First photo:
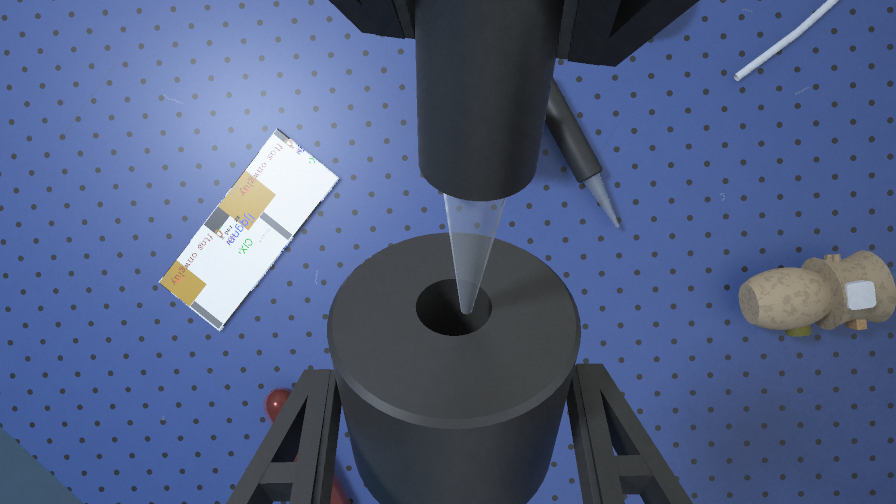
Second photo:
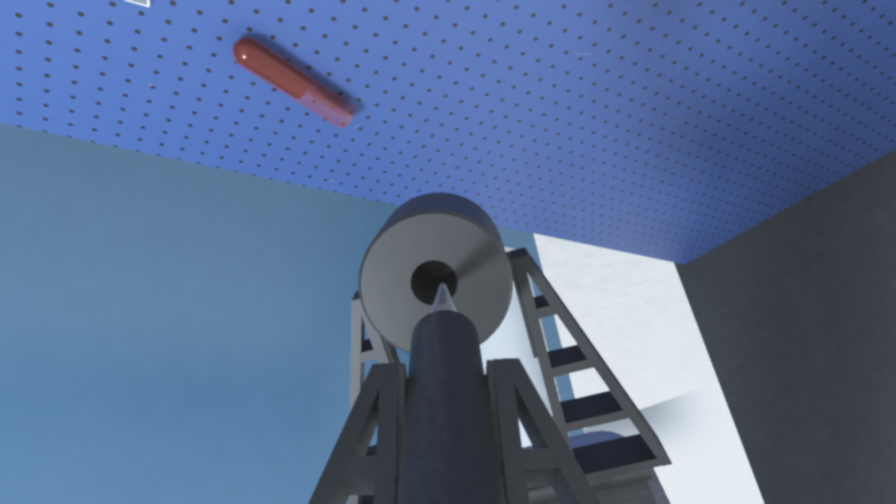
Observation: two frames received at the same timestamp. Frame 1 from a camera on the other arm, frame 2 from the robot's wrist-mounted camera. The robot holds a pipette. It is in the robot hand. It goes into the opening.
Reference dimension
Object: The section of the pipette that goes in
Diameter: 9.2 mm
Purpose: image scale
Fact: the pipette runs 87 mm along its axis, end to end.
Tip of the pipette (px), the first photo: (466, 309)
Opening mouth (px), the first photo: (453, 306)
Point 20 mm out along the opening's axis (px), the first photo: (454, 210)
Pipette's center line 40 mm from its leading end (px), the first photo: (482, 95)
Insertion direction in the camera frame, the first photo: [0.00, 0.73, 0.68]
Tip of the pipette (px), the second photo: (442, 286)
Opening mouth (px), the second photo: (434, 283)
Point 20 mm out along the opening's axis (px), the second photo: (430, 307)
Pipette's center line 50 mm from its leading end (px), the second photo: (446, 389)
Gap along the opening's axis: 0.6 mm
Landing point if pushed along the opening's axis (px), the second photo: (442, 286)
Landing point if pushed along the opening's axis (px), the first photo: (466, 312)
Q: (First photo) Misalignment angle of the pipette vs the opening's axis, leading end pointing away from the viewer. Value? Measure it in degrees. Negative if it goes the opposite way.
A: 6
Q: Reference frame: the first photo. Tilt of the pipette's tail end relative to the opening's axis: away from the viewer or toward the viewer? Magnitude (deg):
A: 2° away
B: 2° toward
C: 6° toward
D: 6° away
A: C
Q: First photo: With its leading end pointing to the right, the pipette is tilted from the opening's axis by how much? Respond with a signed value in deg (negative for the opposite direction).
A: -1
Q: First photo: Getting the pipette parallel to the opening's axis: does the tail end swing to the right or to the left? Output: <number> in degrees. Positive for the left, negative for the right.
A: 1
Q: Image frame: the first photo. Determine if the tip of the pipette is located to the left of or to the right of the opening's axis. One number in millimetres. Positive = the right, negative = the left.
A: 2.1
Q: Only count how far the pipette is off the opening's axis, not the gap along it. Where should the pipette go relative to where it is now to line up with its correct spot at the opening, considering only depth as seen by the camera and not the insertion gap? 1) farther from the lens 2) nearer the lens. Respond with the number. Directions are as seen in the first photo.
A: 1
